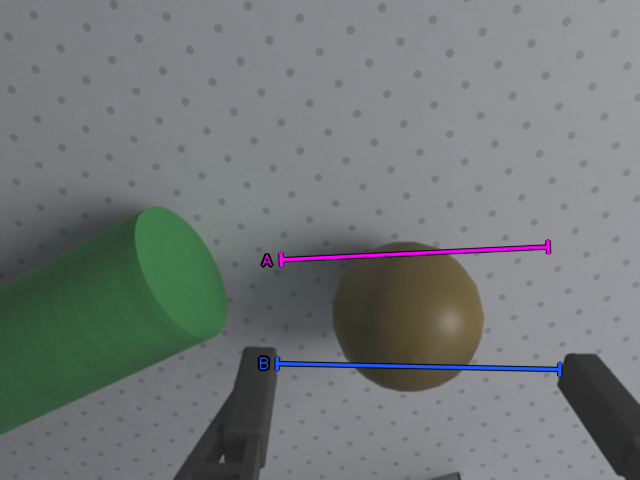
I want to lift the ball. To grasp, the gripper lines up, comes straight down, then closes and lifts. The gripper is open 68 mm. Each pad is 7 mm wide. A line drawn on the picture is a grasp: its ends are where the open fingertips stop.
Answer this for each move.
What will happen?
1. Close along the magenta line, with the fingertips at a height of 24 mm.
A finger catches its edge, and pushes it aside.
